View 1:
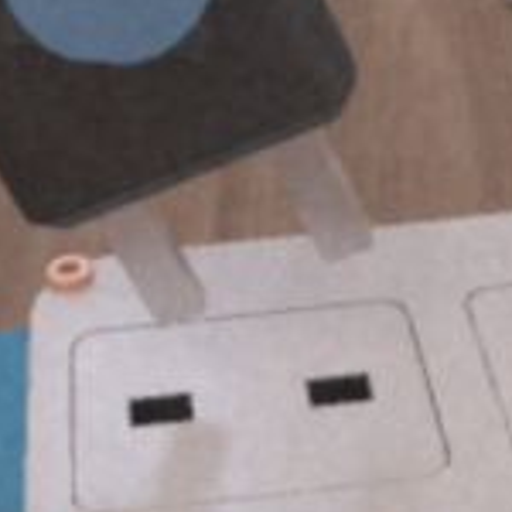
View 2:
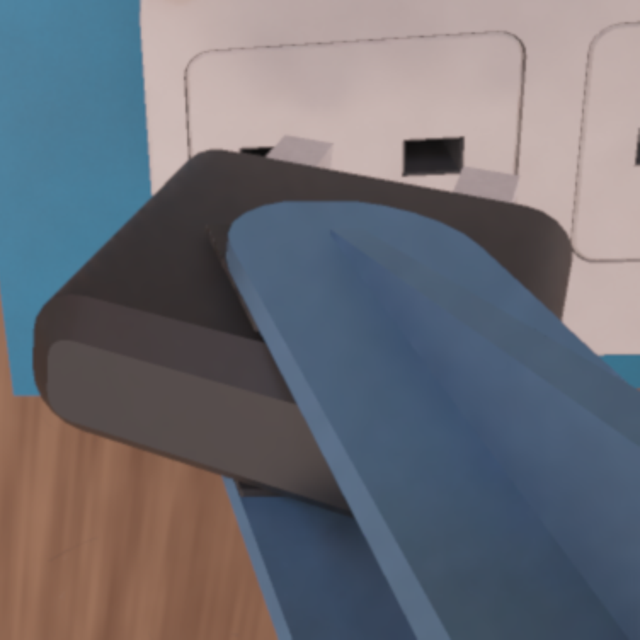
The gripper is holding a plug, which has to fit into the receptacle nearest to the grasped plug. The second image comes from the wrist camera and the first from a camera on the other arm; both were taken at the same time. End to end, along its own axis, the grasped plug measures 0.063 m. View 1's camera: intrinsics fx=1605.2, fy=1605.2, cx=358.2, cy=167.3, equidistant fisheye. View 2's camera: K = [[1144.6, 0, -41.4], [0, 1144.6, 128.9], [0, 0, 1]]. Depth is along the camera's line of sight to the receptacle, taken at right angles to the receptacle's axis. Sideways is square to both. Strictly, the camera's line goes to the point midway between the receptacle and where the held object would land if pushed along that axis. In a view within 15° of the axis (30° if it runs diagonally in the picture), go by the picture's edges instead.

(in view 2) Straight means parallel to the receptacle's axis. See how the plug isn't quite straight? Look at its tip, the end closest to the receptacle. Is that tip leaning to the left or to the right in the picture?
Right
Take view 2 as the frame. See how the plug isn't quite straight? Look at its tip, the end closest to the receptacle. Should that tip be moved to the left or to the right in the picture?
Left
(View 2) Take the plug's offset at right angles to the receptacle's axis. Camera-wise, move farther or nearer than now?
Farther
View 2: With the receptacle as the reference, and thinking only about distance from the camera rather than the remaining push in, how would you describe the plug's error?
Closer to the camera than the target
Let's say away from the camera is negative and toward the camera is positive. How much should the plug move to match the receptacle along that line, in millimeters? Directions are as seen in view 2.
-4 mm
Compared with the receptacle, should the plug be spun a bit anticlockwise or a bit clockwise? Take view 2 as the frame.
anticlockwise
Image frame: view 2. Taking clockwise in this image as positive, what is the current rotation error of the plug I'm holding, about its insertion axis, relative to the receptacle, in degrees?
+6°
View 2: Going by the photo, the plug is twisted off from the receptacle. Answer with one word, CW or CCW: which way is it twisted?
CW
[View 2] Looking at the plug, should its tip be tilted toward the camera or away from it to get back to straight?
toward
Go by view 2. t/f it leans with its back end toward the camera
true
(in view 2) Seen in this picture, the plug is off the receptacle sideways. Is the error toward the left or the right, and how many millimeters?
Toward the right, 5 mm
